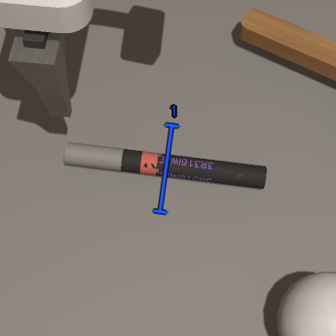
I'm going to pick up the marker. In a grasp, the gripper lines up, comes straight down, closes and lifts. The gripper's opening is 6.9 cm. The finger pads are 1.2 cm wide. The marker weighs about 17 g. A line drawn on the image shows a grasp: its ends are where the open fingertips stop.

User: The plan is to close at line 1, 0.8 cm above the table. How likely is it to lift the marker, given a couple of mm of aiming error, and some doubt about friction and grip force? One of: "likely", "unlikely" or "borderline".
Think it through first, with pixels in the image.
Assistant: Open fingertips: [159, 211] and [171, 125]
Way in: clear.
The fingers overlap it by 0.9 cm from their tips.
Width at the pads: 1.5 cm
Once gripped, the pads press on it head-on.
Weight: about 17 g
Center of mass: [164, 165], 0.2 cm horizontally from the middle of where it's gripped
The pads can hold that.
Answer: likely
